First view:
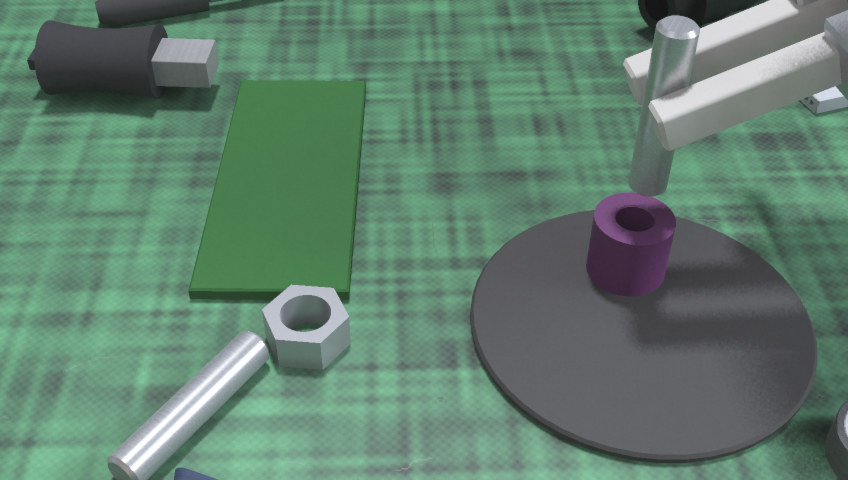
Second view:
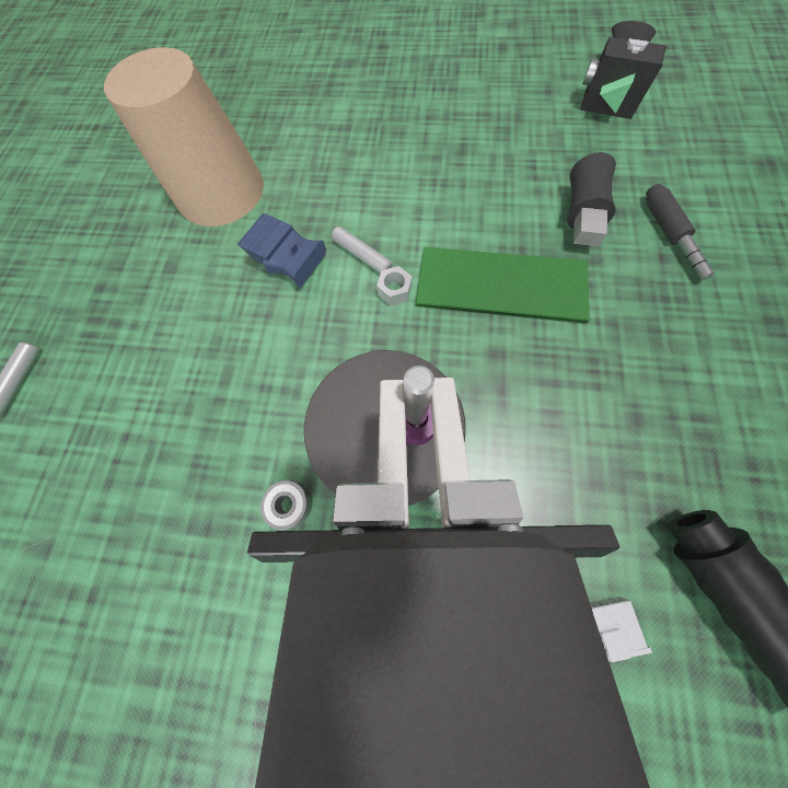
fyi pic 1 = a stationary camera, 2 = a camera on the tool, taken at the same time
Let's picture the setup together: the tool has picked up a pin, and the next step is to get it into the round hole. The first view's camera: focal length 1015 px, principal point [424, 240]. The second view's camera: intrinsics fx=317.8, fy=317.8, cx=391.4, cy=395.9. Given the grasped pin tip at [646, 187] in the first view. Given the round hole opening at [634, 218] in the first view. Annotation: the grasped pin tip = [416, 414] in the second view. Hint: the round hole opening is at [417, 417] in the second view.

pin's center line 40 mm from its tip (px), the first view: [673, 49]
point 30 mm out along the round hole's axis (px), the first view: [652, 123]
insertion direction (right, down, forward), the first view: [-0.01, 0.75, 0.67]
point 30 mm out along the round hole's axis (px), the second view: [419, 400]
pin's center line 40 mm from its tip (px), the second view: [418, 385]
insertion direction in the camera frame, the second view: [0.05, 0.30, 0.95]
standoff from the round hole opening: 11.0 mm
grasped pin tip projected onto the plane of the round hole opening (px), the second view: [415, 420]
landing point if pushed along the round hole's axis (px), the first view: [640, 219]

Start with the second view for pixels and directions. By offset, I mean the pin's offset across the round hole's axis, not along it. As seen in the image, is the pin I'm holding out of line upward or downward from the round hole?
downward

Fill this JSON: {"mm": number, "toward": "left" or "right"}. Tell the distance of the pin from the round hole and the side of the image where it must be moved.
{"mm": 0.9, "toward": "right"}

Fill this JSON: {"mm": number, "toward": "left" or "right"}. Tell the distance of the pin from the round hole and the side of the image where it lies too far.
{"mm": 0.9, "toward": "left"}
